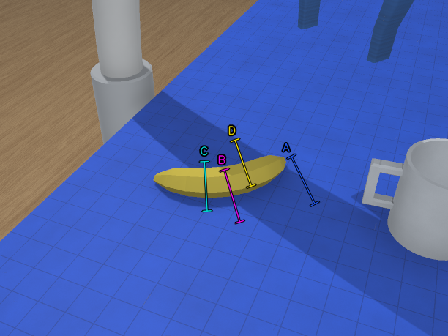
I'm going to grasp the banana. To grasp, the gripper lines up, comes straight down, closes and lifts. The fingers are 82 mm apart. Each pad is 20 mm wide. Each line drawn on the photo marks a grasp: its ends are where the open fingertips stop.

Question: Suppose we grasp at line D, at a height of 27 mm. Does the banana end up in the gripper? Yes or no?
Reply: No
